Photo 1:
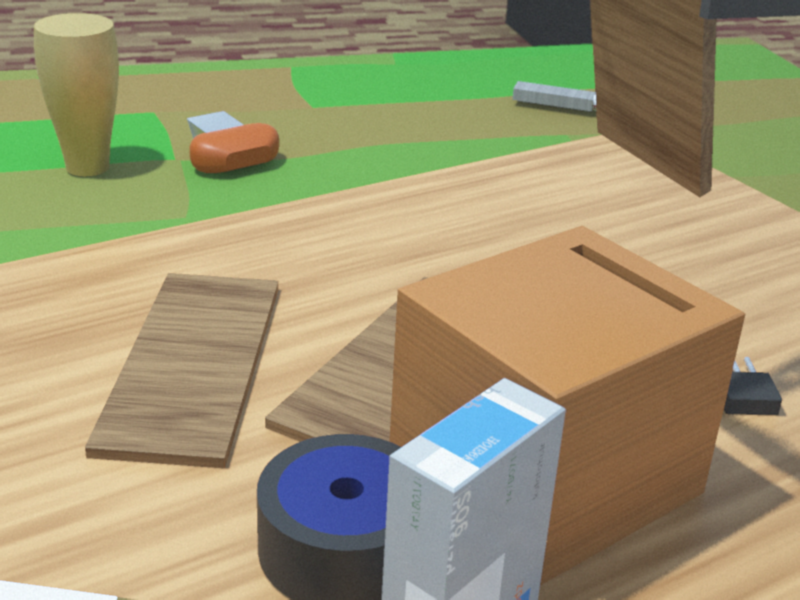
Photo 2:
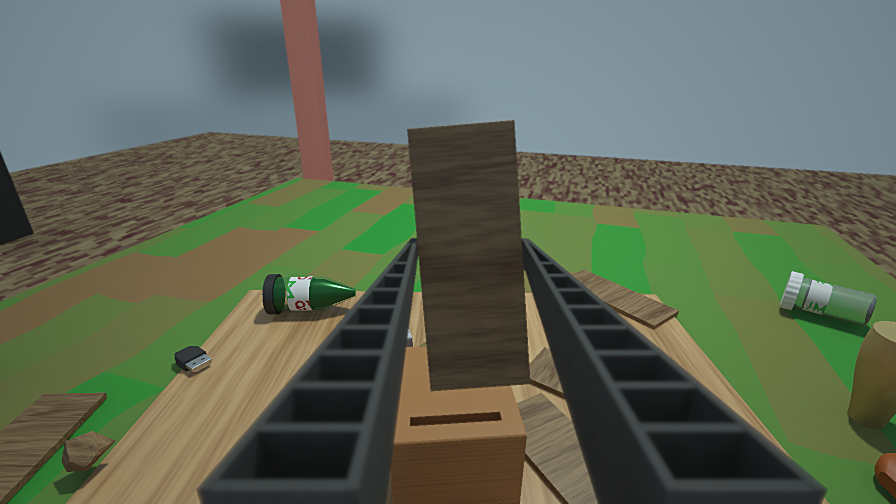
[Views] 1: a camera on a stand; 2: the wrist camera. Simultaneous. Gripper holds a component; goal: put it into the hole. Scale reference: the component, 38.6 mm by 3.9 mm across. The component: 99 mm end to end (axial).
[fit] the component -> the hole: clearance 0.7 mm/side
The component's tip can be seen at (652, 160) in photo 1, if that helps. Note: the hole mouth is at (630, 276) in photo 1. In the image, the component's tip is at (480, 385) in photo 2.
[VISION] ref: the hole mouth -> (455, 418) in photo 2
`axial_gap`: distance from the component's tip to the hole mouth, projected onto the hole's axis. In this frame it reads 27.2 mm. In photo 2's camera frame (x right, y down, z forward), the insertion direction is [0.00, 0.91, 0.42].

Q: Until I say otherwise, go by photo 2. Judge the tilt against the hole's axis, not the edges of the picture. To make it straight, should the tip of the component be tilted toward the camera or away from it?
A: The tip should be tilted 17° away from the camera.
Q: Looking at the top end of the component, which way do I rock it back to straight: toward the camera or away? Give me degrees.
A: Toward the camera, 17°
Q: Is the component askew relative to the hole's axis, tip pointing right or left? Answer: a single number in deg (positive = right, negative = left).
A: 6
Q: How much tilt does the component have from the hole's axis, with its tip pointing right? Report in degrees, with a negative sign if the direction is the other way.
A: 6
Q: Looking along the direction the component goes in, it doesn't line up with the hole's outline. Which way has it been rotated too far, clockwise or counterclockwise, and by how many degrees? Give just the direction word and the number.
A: clockwise 5
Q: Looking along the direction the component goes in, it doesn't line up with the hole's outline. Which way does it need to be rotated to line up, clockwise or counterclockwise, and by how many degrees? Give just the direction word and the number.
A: counterclockwise 5
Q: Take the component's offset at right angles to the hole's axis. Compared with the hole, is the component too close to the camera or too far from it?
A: Too close
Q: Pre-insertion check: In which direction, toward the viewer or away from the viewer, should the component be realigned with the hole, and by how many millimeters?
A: Away from the viewer, 9.9 mm
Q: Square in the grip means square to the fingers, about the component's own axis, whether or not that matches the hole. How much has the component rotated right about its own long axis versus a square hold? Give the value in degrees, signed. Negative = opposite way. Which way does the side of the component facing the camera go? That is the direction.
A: -1
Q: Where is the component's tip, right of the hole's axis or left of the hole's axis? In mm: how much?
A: 9.6 mm right
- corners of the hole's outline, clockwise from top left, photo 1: (568, 248), (582, 244), (696, 306), (682, 312)
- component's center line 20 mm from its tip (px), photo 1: (651, 96)
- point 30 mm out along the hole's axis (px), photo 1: (647, 171)
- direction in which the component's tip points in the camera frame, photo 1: [0.16, 0.71, 0.69]
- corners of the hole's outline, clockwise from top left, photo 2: (409, 417), (499, 411), (502, 420), (410, 426)
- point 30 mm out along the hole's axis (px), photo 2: (456, 363)
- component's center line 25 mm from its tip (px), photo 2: (475, 323)
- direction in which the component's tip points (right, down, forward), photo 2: [0.08, 0.99, 0.12]
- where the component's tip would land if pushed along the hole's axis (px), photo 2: (477, 437)
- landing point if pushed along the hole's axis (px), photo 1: (636, 253)
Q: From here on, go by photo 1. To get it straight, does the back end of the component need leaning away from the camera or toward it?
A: Away from the camera
